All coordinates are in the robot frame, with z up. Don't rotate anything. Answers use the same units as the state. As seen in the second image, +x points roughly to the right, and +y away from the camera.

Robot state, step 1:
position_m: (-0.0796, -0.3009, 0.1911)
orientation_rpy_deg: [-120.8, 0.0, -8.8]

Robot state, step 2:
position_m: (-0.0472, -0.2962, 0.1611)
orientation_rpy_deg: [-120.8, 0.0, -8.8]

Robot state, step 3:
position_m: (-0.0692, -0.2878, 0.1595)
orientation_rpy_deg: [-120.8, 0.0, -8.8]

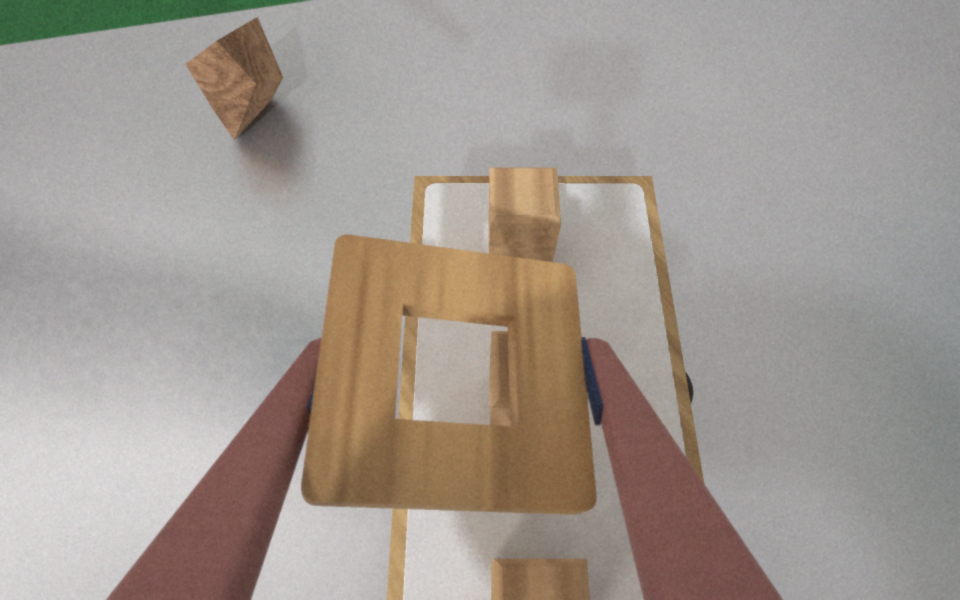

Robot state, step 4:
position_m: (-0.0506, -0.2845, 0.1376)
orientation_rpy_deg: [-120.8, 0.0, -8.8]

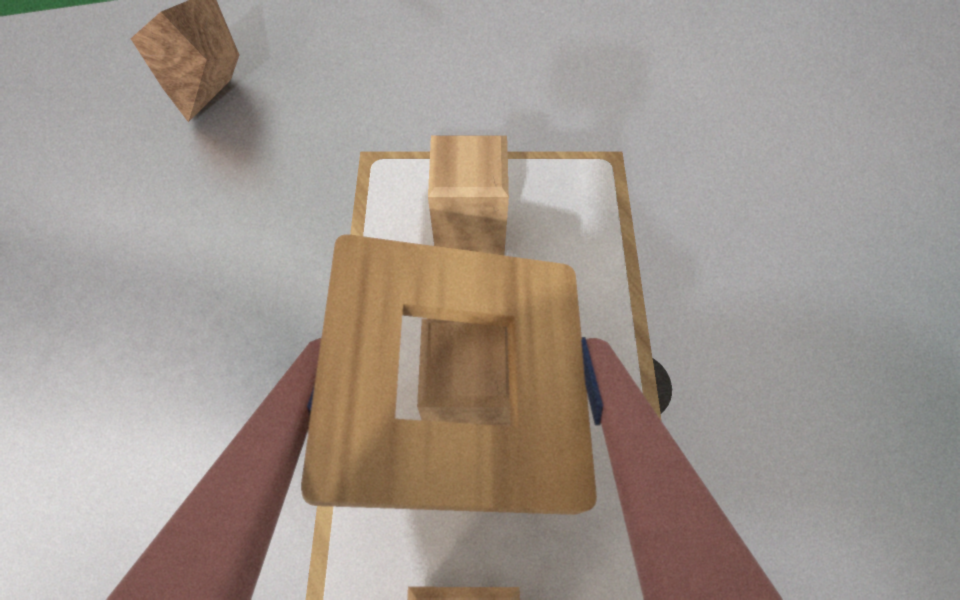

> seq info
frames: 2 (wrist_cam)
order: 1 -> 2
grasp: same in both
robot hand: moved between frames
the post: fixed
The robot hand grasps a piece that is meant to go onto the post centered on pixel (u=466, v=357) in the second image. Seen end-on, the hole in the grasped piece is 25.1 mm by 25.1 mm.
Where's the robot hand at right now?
(-0.0506, -0.2845, 0.1376)
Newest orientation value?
[-120.8, 0.0, -8.8]
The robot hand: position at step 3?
(-0.0692, -0.2878, 0.1595)
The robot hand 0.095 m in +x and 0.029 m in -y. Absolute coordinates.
(0.0444, -0.3135, 0.1376)
